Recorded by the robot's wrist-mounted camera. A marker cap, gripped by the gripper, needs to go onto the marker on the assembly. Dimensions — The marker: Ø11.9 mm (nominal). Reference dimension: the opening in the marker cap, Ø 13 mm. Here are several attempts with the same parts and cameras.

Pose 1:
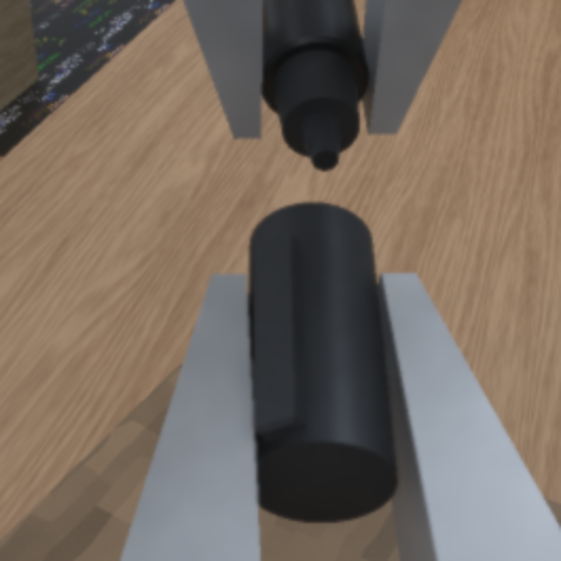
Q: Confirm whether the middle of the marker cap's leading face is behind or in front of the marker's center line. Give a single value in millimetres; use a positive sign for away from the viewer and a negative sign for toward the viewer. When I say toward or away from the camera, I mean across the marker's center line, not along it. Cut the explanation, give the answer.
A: 5

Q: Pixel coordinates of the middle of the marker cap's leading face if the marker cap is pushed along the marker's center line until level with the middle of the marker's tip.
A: [304, 189]

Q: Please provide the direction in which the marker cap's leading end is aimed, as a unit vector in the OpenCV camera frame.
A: [0.04, -0.69, 0.72]

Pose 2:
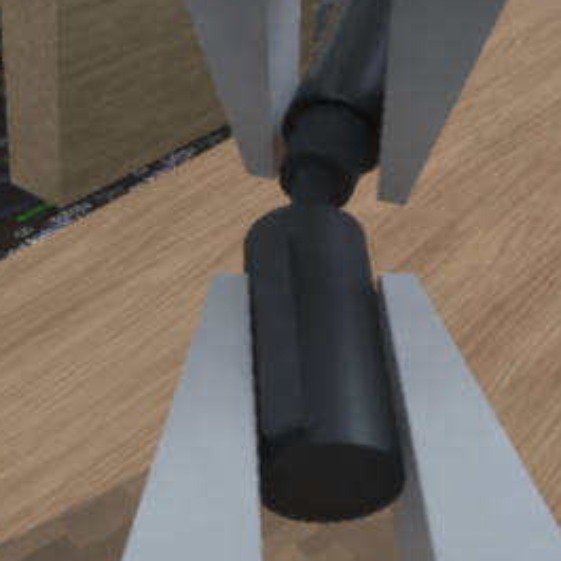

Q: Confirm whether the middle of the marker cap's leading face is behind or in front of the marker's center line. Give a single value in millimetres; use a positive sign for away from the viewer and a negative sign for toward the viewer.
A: -2

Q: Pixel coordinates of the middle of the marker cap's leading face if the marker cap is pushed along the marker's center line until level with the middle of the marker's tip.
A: [317, 210]

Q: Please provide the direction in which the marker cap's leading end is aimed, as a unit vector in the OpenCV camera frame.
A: [-0.01, -0.70, 0.72]

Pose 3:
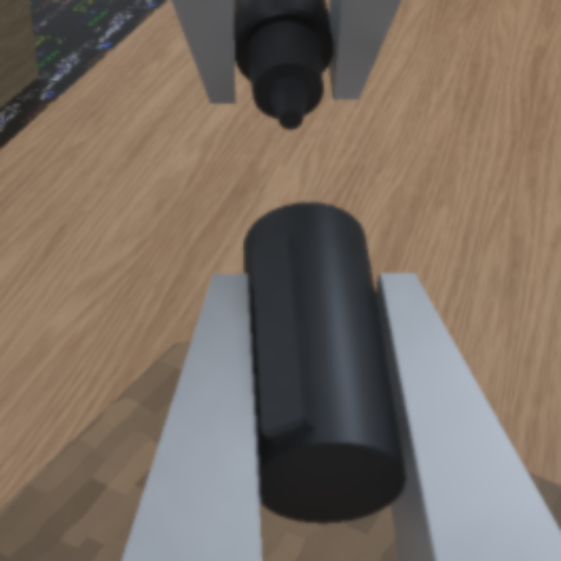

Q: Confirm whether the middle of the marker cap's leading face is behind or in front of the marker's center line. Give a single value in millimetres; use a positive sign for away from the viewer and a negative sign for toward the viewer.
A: 0

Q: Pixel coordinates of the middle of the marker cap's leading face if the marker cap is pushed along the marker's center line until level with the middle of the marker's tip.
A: [291, 120]

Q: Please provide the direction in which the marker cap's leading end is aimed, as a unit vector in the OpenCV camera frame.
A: [-0.01, -0.70, 0.72]
